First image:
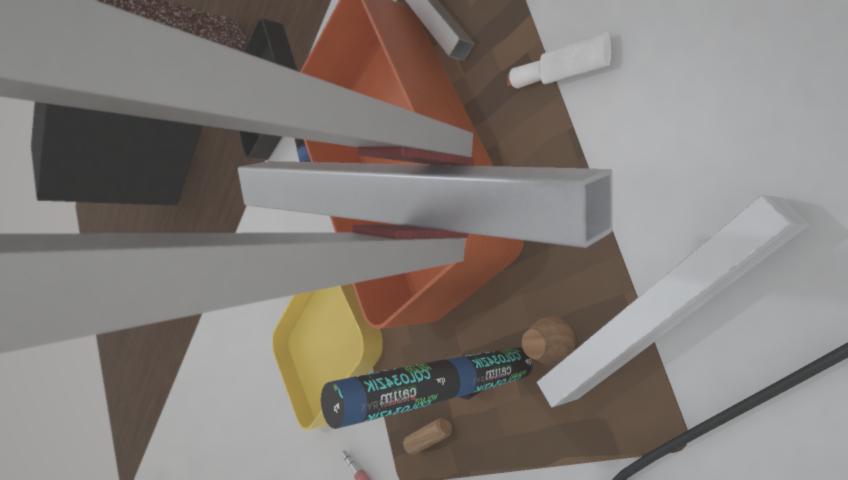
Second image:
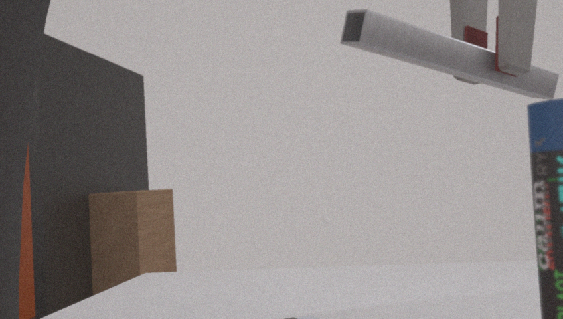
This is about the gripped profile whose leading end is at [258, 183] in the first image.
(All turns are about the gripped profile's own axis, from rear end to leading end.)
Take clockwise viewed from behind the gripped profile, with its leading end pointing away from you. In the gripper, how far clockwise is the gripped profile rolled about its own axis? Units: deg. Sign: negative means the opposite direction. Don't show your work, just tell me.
-14
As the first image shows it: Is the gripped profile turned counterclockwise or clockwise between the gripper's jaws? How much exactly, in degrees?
counterclockwise, 14 deg
